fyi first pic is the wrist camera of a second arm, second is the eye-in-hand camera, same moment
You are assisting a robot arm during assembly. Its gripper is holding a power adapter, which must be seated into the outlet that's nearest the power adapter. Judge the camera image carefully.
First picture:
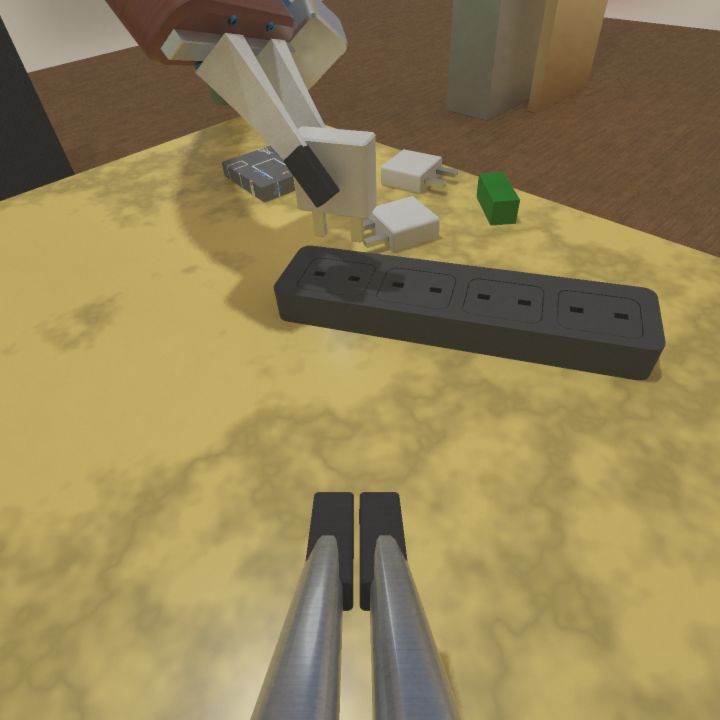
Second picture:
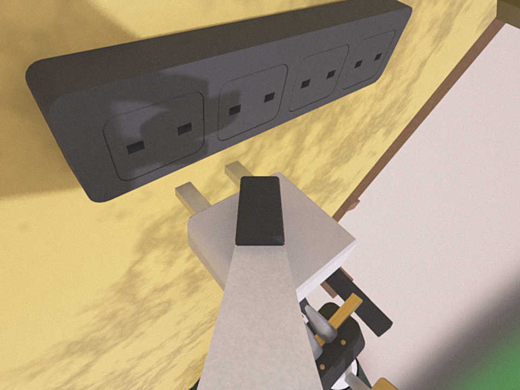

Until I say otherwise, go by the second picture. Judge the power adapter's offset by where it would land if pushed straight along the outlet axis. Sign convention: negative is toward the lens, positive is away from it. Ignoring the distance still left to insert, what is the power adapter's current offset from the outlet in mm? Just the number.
2.6
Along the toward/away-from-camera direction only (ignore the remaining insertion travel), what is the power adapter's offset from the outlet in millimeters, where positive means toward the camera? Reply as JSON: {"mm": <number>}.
{"mm": -2.6}
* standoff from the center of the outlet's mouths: 27.2 mm
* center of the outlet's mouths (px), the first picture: (336, 276)
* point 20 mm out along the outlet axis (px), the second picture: (187, 167)
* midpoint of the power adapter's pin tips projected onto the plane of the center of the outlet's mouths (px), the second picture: (170, 135)
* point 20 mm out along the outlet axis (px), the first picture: (333, 247)
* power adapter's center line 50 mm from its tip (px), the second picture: (298, 272)
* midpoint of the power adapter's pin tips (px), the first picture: (339, 238)
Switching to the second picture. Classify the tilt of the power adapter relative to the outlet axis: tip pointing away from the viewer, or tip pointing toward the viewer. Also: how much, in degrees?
away, 2°
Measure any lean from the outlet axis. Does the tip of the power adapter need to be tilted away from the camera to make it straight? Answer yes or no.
no
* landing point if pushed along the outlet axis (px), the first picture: (343, 277)
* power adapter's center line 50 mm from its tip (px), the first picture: (332, 146)
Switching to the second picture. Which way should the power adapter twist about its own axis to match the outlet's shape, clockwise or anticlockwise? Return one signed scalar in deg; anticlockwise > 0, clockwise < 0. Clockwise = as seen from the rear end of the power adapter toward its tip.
3
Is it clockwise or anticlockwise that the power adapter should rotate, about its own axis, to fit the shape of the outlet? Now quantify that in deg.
anticlockwise, 3°
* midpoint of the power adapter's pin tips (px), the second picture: (207, 176)
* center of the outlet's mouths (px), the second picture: (161, 137)
